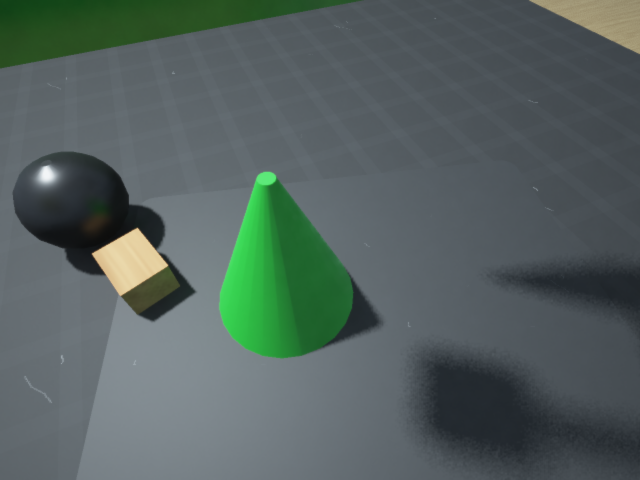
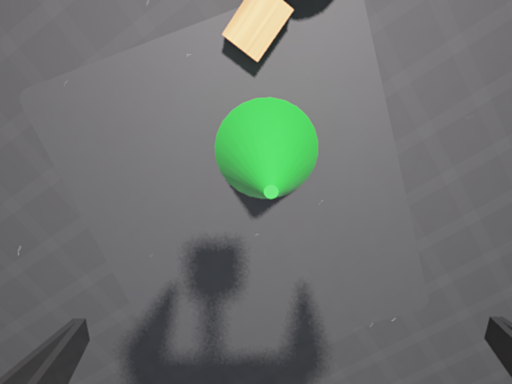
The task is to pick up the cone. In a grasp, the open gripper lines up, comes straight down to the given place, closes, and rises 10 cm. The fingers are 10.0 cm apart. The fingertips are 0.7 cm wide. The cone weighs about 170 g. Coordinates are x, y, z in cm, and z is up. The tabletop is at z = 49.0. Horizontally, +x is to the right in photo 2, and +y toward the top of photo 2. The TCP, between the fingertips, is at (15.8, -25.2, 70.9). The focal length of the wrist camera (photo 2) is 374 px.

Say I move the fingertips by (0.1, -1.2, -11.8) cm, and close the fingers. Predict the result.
The fingers miss it, and close on air.

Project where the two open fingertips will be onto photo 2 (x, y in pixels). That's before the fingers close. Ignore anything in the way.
(182, 201) and (361, 200)
